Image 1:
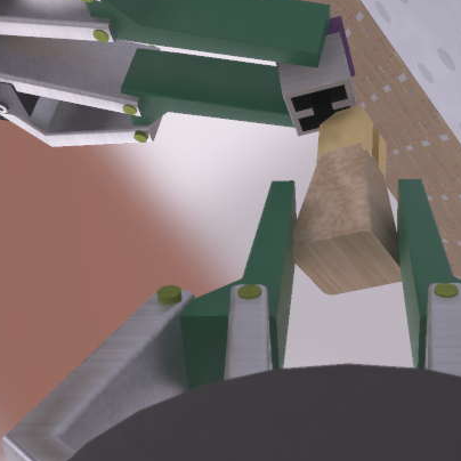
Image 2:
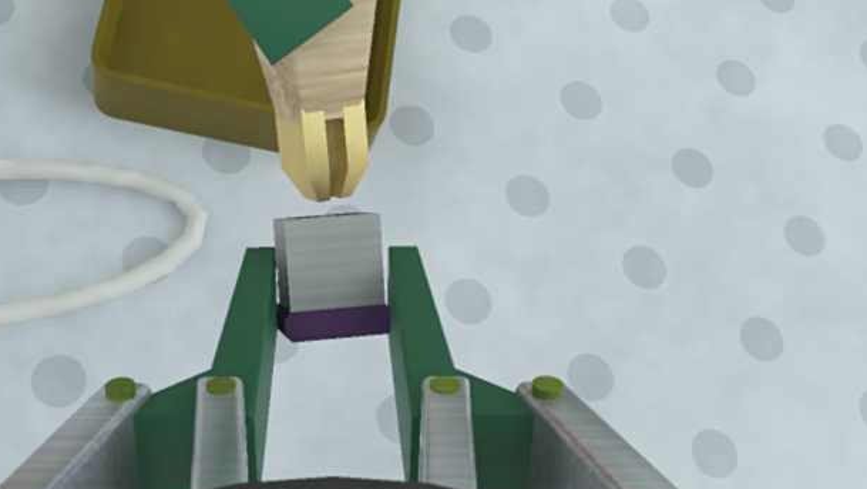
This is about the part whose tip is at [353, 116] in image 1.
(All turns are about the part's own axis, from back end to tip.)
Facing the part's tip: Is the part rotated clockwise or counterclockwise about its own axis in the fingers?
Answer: clockwise
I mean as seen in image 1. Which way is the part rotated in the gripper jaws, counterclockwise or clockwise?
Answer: counterclockwise
